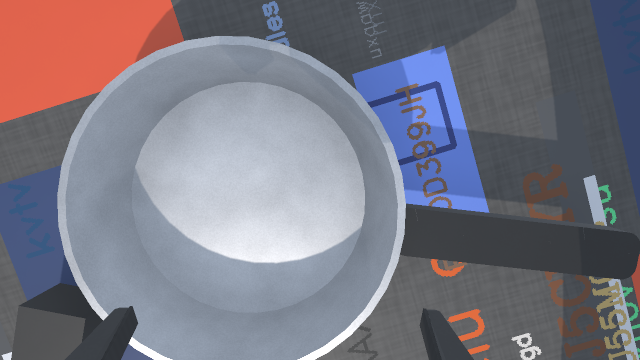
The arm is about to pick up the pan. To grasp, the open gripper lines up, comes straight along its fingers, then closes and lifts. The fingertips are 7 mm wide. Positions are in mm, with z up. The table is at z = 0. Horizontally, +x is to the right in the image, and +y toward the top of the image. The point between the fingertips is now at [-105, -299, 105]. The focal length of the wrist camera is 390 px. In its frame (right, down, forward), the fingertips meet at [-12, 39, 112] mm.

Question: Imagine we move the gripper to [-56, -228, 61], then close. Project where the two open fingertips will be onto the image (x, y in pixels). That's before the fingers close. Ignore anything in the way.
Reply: [308, 84] and [521, 87]

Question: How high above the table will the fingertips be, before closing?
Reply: 61 mm

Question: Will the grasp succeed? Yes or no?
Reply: No

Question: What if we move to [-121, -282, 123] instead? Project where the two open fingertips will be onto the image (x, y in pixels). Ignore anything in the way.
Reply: [28, 279] and [376, 282]
